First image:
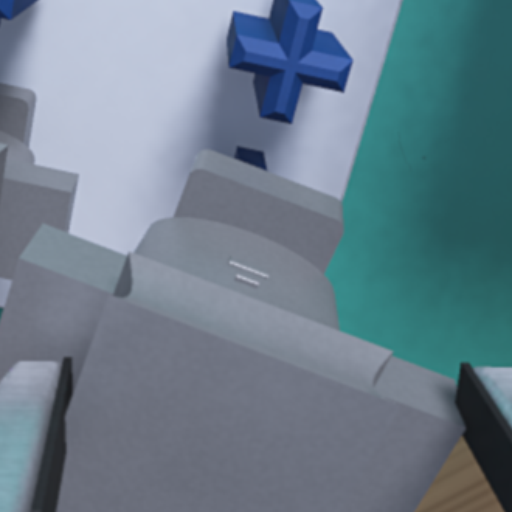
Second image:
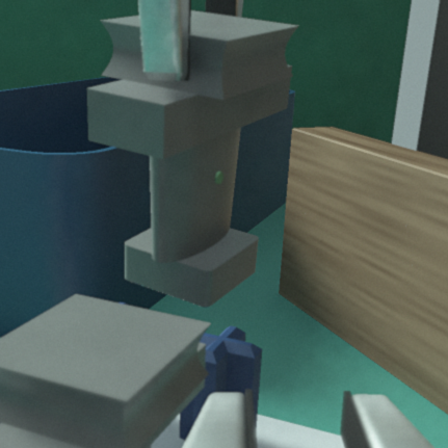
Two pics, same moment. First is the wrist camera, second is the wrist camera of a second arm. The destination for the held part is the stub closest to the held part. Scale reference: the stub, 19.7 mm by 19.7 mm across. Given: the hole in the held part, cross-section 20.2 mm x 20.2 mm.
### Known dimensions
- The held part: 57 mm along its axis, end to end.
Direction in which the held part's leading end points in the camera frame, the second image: [-0.06, 0.86, 0.50]
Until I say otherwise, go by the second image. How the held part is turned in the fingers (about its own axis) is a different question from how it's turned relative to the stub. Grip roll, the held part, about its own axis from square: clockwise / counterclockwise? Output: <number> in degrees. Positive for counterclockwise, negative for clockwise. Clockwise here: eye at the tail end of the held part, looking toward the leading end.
-18
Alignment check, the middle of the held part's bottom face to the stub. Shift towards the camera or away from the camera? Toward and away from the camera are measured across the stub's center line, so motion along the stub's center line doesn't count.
Towards
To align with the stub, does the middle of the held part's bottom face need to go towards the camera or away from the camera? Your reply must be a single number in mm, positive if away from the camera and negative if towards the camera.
-1
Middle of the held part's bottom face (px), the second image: (191,275)
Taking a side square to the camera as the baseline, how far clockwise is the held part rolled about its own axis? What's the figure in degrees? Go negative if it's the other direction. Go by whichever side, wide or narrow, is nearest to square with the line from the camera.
31
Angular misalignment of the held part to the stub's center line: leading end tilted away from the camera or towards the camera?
Away
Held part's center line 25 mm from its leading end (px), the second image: (196,175)
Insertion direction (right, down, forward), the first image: [0.05, -0.38, 0.92]
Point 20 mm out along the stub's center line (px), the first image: (247,296)
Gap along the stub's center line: 16 mm
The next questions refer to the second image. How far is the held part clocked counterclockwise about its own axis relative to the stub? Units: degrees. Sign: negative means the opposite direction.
-7
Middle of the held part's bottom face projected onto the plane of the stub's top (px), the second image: (189,335)
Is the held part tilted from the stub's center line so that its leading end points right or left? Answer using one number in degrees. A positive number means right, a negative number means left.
-1
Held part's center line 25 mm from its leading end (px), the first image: (231,313)
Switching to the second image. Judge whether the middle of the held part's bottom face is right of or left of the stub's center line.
Left
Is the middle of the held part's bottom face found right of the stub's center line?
No
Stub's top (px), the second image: (222,338)
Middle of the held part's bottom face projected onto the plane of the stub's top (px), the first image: (242,205)
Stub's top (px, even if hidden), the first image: (243,249)
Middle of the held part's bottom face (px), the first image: (245,239)
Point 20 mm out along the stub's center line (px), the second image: (225,262)
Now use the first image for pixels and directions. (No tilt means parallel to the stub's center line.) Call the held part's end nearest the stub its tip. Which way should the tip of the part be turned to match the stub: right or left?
Left
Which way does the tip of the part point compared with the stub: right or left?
Right
